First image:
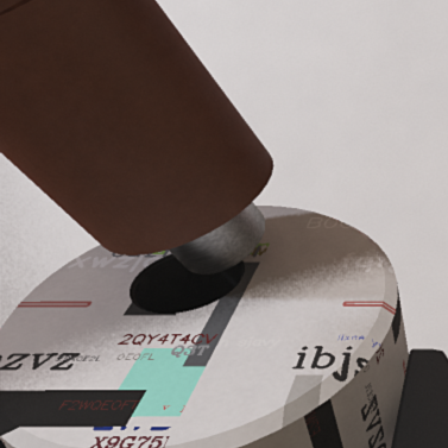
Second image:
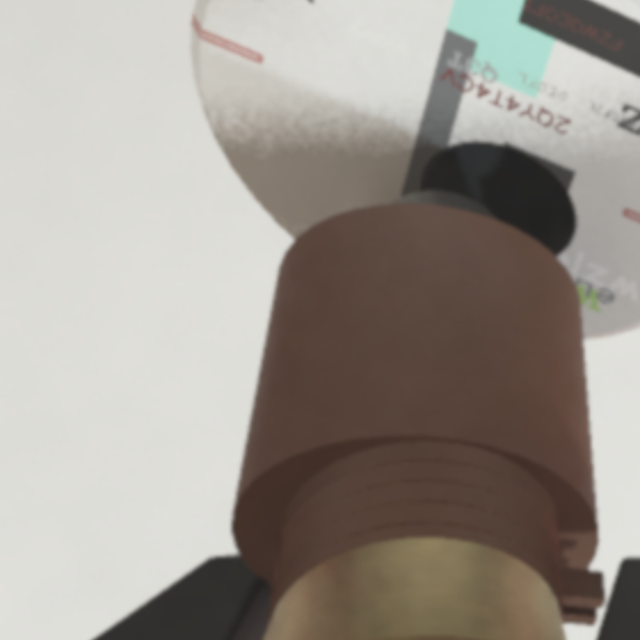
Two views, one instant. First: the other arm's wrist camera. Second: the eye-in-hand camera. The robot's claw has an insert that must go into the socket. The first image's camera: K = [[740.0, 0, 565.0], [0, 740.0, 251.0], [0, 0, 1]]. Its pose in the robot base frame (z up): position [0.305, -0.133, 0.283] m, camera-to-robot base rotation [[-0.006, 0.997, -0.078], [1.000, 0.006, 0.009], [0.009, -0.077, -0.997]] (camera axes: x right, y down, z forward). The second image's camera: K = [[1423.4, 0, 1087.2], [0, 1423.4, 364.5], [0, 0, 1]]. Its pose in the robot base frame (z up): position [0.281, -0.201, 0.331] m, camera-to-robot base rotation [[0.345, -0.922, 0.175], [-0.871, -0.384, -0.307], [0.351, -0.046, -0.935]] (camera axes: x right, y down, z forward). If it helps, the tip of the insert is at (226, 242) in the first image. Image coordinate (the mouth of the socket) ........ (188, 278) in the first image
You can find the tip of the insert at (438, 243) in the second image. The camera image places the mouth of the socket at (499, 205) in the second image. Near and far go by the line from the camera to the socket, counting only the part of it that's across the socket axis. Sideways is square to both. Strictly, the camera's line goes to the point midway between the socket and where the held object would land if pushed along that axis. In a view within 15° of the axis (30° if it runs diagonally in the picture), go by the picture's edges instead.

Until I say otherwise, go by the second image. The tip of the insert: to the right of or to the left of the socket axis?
Left
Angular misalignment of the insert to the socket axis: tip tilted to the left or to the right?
Left
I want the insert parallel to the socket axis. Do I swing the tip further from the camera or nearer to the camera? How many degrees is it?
13° nearer
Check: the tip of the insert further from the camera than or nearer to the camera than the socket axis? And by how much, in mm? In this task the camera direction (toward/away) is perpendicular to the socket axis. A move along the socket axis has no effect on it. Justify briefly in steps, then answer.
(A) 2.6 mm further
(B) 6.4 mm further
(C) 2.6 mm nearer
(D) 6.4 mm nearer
The second image: tip at (438, 243), socket at (499, 205)
The first image: tip at (226, 242), socket at (188, 278)
Let g be the gap along the axis, d the offset away from the second image's camera, and s the offset to the right in the second image
s ≈ -3.1 mm
In the second image it looks 6.3 mm out along the axis: 0.67 g + 0.74 d + 0.01 s = 6.3
In the first image it looks 6.6 mm across the axis (right is positive): 0.66 d - 0.76 s = 6.6
Solving: g = 2.3 mm, d = 6.4 mm
Answer: B
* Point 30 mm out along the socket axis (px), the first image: (116, 86)
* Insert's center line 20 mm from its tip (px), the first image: (136, 141)
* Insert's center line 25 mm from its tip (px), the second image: (431, 397)
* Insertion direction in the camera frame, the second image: [0.03, -0.66, 0.75]
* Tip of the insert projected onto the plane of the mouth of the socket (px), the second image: (446, 230)
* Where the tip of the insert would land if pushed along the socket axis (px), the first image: (230, 254)
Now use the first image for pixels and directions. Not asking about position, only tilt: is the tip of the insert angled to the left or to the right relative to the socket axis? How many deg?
19° right
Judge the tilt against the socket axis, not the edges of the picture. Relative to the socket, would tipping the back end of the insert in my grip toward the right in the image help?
Yes
